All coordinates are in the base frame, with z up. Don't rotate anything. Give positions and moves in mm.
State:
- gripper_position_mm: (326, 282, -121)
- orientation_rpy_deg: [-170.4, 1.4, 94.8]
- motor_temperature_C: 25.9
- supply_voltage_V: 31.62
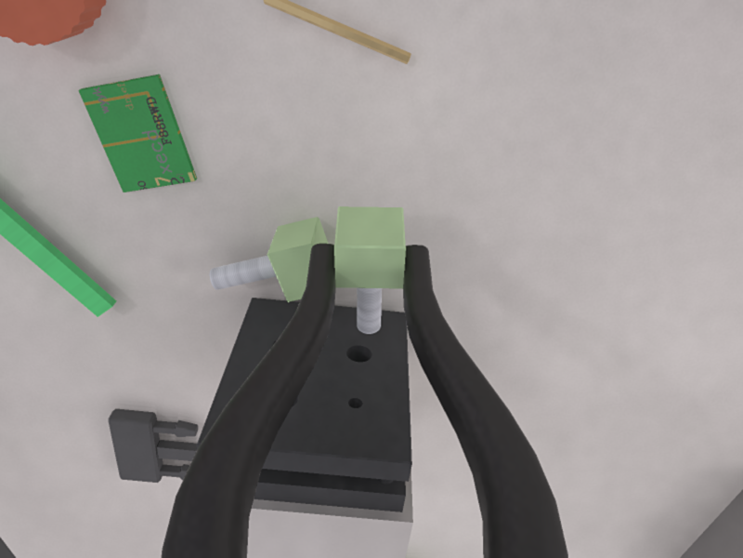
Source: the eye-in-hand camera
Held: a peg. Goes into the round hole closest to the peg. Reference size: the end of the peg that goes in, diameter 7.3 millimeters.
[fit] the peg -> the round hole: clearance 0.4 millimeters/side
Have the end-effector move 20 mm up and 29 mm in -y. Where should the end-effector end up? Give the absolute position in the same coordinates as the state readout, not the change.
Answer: (326, 253, -101)
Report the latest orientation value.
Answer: [-170.4, 1.4, 94.8]
